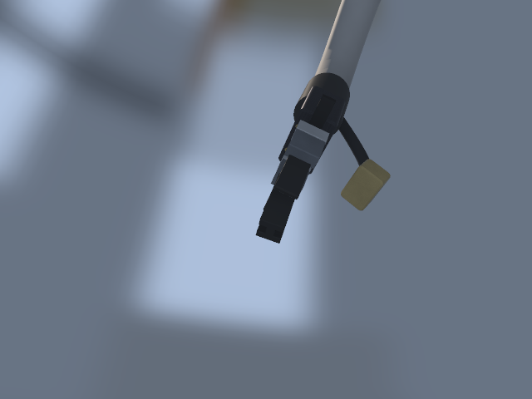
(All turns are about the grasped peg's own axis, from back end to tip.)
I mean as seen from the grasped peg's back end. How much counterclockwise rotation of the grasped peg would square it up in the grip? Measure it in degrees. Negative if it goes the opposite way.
7
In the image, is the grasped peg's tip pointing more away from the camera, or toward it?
Toward
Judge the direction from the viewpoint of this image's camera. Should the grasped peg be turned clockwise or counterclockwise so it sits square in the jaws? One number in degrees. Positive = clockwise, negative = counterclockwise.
7
